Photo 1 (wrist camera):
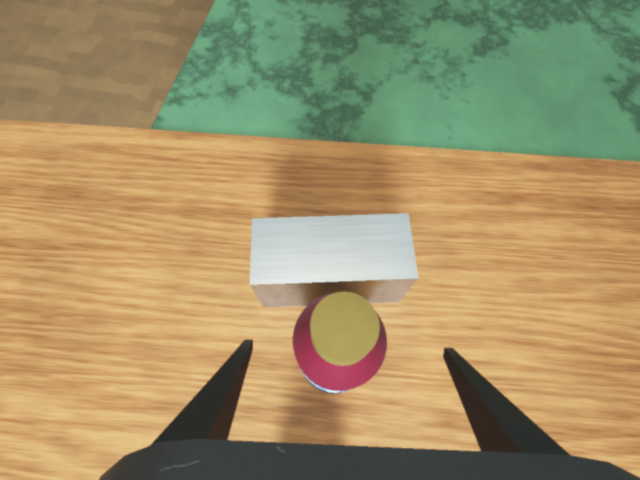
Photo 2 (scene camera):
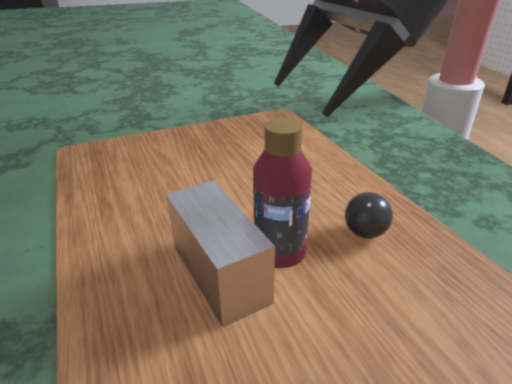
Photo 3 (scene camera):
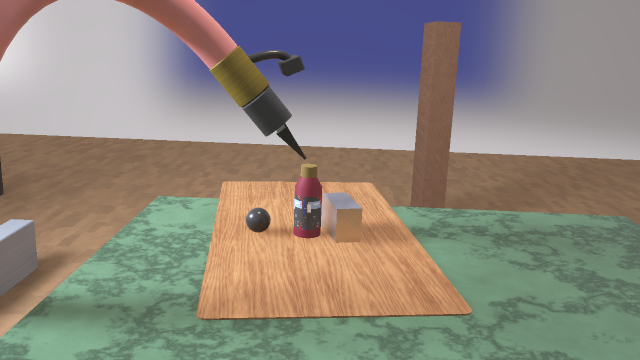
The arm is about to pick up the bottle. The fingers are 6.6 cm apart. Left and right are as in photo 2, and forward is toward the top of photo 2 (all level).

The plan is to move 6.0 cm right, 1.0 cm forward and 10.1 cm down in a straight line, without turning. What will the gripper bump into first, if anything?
Nothing
